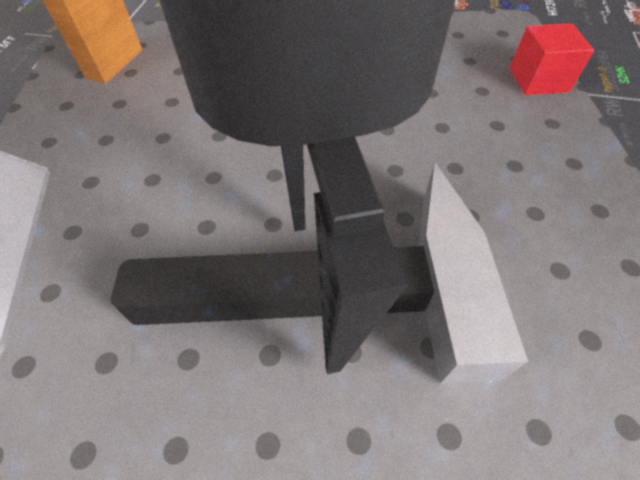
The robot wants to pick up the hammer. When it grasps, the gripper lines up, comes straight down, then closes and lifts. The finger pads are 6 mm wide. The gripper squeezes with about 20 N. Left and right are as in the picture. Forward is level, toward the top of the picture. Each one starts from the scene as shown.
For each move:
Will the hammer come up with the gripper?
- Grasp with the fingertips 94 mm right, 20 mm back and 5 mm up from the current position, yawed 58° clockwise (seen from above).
No.
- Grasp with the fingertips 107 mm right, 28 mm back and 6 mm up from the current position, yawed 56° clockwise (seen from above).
No.
